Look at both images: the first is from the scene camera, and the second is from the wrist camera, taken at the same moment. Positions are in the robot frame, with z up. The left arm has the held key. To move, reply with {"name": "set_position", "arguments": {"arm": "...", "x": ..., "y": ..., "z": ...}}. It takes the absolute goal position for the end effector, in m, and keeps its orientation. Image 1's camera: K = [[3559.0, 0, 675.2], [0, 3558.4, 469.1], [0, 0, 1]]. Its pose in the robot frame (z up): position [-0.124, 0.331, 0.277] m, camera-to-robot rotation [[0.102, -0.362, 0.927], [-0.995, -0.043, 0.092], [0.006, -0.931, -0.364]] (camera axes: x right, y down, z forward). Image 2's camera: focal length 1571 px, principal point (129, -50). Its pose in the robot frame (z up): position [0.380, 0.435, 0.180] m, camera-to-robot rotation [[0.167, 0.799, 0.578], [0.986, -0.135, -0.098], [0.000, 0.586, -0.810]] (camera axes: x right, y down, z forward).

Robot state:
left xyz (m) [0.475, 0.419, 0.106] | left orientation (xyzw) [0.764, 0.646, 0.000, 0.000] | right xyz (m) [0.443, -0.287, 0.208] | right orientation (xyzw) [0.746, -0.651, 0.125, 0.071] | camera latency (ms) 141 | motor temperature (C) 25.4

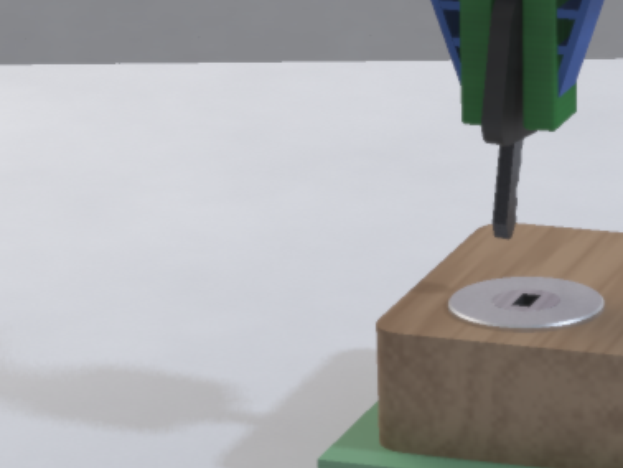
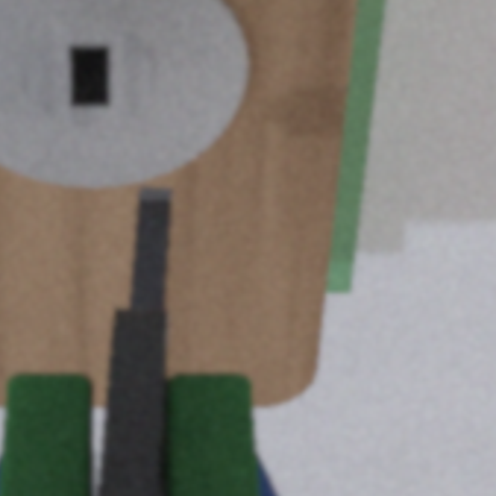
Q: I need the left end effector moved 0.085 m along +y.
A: {"name": "set_position", "arguments": {"arm": "left", "x": 0.475, "y": 0.504, "z": 0.106}}
